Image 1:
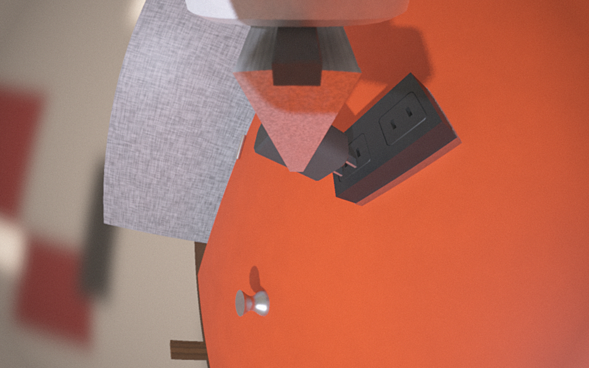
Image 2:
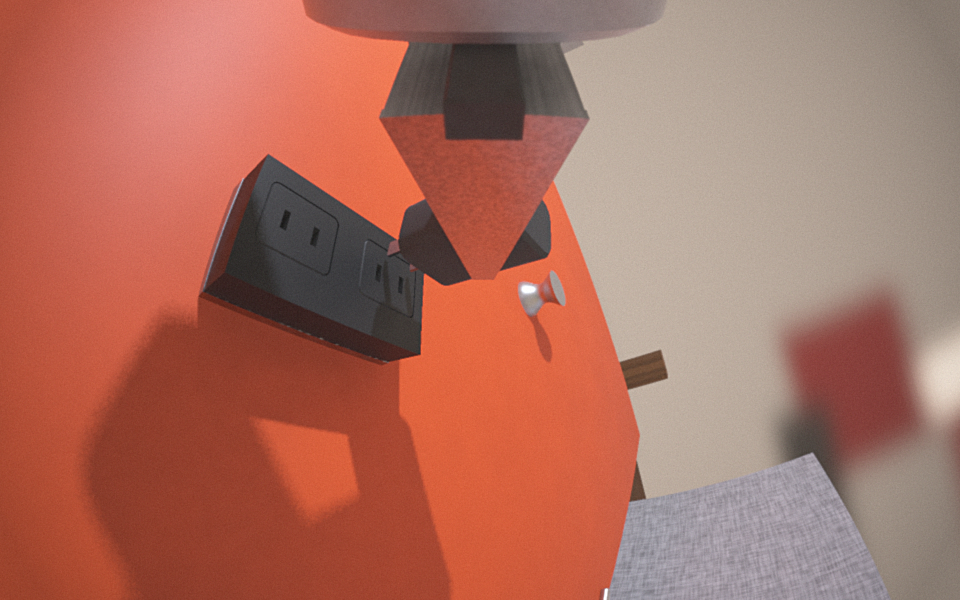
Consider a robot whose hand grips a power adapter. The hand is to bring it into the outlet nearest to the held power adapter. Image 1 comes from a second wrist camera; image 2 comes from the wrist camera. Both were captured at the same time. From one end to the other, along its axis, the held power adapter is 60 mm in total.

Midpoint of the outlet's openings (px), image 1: [351, 157]
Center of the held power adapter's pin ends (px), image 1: [348, 168]
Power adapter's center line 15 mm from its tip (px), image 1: [331, 158]
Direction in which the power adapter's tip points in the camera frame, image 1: [0.82, 0.36, 0.45]
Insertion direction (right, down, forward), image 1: [0.85, 0.27, 0.46]
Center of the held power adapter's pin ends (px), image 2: [400, 257]
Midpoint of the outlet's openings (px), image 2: [389, 279]
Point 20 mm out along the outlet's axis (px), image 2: [428, 264]
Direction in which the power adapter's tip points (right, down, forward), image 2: [-0.81, 0.20, 0.55]
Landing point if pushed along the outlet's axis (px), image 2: [394, 260]
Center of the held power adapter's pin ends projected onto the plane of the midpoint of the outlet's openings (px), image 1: [352, 169]

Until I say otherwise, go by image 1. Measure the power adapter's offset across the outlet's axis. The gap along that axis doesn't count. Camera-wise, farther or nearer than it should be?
Nearer

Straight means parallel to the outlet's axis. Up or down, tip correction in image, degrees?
Up 5°

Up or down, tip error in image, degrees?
Down 5°

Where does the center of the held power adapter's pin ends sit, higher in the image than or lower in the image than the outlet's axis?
Lower

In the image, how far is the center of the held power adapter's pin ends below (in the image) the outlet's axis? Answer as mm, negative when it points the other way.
7

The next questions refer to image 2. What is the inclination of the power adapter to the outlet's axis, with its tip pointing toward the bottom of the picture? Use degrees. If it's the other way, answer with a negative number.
-2

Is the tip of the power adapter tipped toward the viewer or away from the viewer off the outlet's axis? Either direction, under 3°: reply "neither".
Away
